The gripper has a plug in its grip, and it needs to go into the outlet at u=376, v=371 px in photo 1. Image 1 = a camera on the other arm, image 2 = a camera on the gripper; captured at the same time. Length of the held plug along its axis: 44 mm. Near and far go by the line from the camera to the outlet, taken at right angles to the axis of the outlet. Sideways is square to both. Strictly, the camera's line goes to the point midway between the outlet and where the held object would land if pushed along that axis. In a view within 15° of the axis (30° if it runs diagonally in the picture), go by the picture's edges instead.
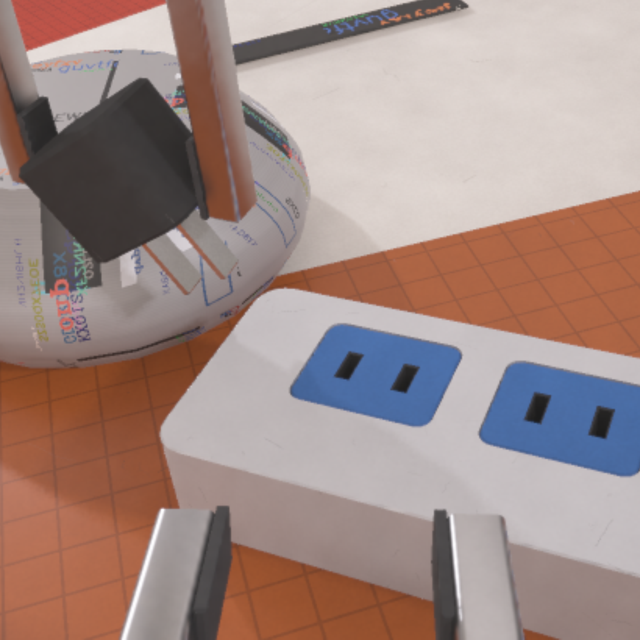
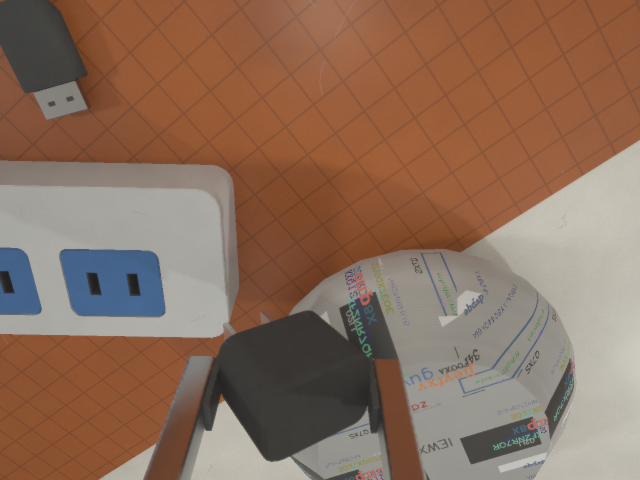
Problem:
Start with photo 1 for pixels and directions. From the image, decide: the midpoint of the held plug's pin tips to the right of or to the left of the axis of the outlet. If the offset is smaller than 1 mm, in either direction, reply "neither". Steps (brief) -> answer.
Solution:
Leading end at [212, 279], outlet at [376, 371]
Gap along the axis ≈ 8.4 mm
Pushed straight in, it lands at [218, 307]
Its miss has a component of 147.1 px left
Scale that way ≈ 4.59 px/mm
Offset = 147.1 / 4.59 = 32.0 mm
=> left
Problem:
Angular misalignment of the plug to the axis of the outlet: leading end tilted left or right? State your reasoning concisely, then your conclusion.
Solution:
Leading end at [212, 279]
30 mm back along its center line: [123, 175]
If it were straight, that would be at [189, 164]
The difference has a component of 70.6 px left
At about 4.83 px/mm, that's 70.6 / 4.83 = 14.6 mm
Its tail end leans asin(14.6 / 30) = 29° that way, so its leading end points right
=> right
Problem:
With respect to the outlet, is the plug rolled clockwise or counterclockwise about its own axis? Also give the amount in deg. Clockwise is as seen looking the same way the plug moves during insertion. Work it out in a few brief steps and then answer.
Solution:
Across its leading end, its midline runs from [205, 287] to [218, 270]
Matched to the outlet, that would run from [205, 287] to [218, 270]
So it's rolled about 0°
=> 0°
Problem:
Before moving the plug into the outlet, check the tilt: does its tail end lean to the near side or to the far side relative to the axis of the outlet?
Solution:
far side
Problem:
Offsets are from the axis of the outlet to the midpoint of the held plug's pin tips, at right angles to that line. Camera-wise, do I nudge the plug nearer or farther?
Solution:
nearer
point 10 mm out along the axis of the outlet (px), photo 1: [373, 335]
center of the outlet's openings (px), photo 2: [113, 284]
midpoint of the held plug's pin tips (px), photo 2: [244, 324]
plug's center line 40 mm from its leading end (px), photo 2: [312, 399]
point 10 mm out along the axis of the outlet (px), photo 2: [101, 301]
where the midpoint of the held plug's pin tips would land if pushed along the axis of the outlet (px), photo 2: [247, 309]
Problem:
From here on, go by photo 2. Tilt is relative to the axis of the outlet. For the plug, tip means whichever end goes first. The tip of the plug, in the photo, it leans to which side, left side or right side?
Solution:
left
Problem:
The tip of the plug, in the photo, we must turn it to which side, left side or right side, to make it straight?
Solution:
right
